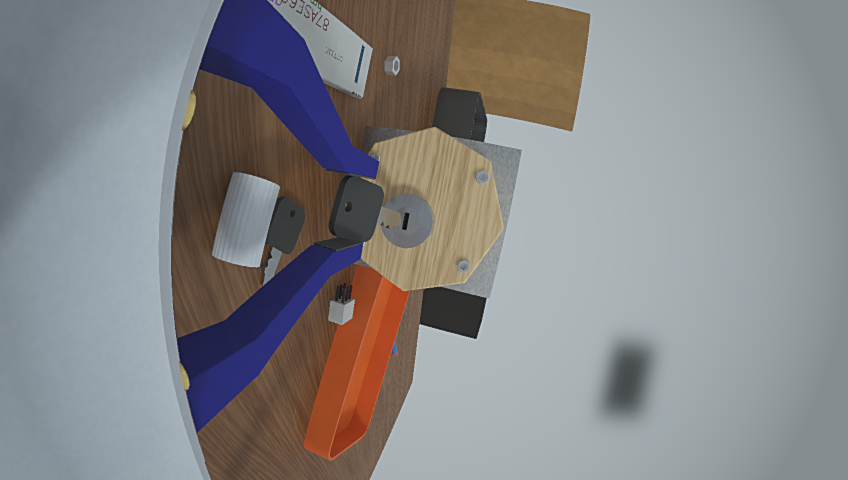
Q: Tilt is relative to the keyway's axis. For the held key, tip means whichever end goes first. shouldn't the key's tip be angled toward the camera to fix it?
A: no

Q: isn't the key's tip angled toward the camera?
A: yes

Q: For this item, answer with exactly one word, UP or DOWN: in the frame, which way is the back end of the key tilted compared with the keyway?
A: UP
